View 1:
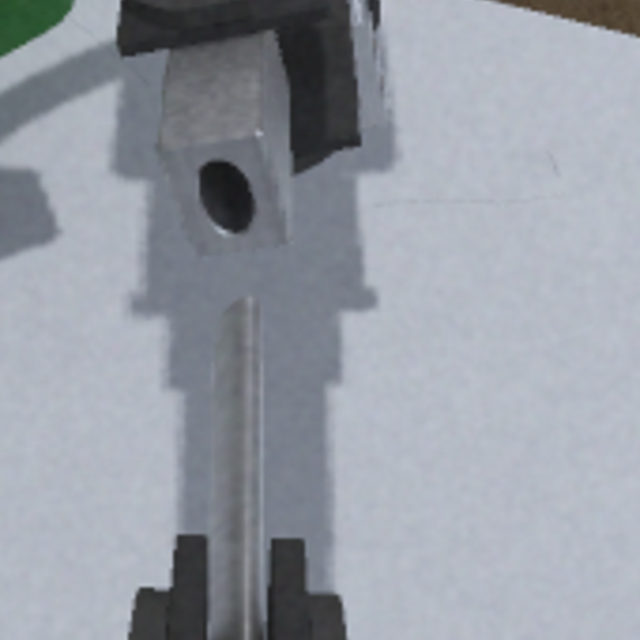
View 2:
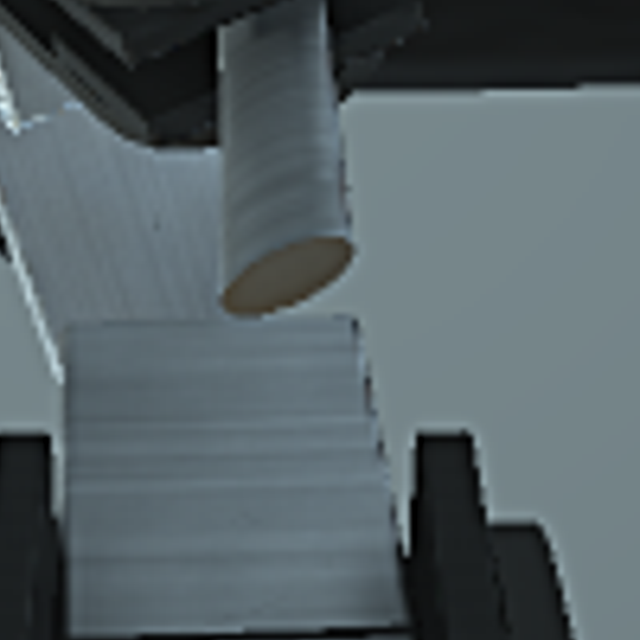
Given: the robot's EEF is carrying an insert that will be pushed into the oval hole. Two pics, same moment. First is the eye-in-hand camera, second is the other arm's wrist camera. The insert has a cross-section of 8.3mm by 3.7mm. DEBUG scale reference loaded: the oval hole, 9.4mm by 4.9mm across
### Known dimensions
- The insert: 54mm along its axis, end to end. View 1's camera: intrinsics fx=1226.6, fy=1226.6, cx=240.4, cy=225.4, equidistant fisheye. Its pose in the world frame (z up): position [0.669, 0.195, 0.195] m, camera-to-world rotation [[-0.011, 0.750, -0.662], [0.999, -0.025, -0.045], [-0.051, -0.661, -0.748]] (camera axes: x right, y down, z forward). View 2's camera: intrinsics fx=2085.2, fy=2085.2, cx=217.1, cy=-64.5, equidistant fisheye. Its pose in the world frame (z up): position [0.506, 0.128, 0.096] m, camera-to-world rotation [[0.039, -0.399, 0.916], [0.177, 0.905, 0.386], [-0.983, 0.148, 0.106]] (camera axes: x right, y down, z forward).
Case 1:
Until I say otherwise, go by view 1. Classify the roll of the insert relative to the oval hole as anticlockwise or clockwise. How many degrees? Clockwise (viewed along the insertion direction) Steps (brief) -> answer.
Across its tip, its midline runs from (218, 321) to (257, 329)
Matched to the oval hole, that would run from (218, 327) to (257, 322)
So it's rolled about 31° clockwise
Answer: clockwise, 31°

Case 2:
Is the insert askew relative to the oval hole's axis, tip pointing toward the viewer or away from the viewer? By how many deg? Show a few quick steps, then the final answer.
If it were straight, the insert would be seen about 48° from end-on
It's seen about 51° from end-on
Its tail end leans 51 - 48 = 3° away from the viewer, so its tip points toward the viewer
Answer: toward, 3°

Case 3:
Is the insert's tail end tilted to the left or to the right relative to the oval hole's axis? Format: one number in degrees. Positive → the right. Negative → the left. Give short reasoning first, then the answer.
Tip at (238, 325)
20 mm back along its center line: (235, 517)
If it were straight, that would be at (233, 511)
The difference has a component of 2.3 px to the right
At about 12.56 px/mm, that's 2.3 / 12.56 = 0.2 mm
Its tail end leans asin(0.2 / 20) = 1° that way, so its tip points to the left
Answer: +1

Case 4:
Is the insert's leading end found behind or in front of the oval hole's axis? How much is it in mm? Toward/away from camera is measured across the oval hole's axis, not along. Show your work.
View 1: tip at (238, 325), oval hole at (226, 199)
View 2: tip at (287, 276), oval hole at (210, 397)
Let g be the gap along the axis, d the offset away from view 1's camera, and s the offset to the right in view 1
s ≈ 1.4 mm
In view 1 it looks 11.2 mm out along the axis: 0.67 g + 0.74 d - 0.01 s = 11.2
In view 2 it looks 4.8 mm across the axis (right is positive): 0.98 d + 0.19 s = 4.8
Solving: g = 11.6 mm, d = 4.6 mm
Answer: behind, 4.6 mm

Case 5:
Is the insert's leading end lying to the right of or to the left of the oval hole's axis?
right
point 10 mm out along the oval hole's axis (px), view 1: (223, 275)
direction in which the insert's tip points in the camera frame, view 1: [0.01, -0.72, 0.69]
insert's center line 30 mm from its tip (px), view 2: (272, 42)
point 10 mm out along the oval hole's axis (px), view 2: (201, 292)
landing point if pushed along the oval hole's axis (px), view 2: (305, 397)
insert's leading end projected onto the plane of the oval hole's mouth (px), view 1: (240, 235)
